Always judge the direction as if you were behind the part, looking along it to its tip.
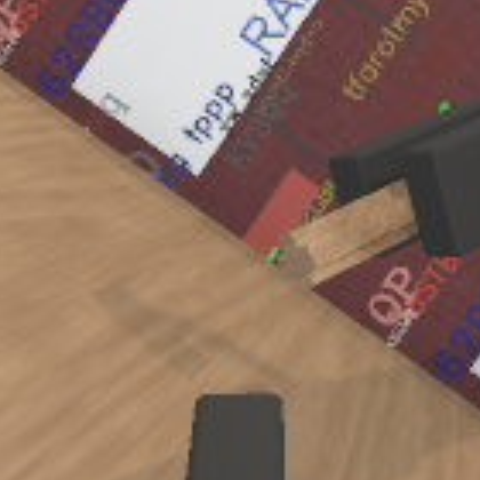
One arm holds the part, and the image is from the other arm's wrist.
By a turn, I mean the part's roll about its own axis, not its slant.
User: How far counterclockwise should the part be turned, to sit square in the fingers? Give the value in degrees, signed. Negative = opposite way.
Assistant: 13.5
